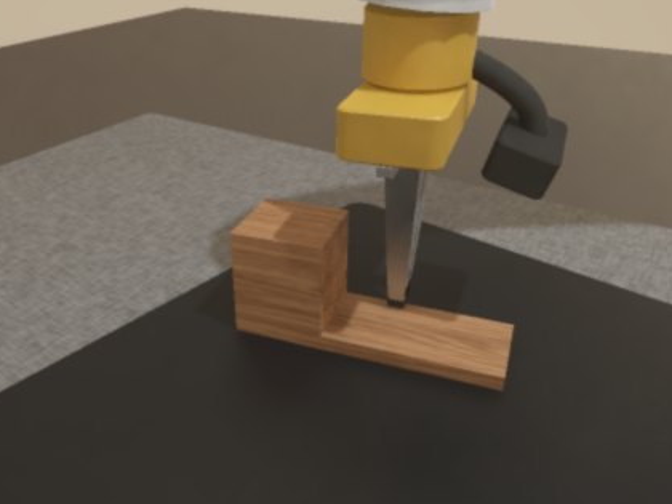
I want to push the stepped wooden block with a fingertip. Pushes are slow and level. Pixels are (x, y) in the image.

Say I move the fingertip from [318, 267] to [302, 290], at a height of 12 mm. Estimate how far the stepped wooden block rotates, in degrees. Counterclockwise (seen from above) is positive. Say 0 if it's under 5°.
11
